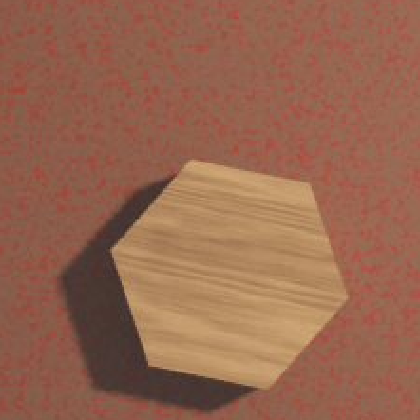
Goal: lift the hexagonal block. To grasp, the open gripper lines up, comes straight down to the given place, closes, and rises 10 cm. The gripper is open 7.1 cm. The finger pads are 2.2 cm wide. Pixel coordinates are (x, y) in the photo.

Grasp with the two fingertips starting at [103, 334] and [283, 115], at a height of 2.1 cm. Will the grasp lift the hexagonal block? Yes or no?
No
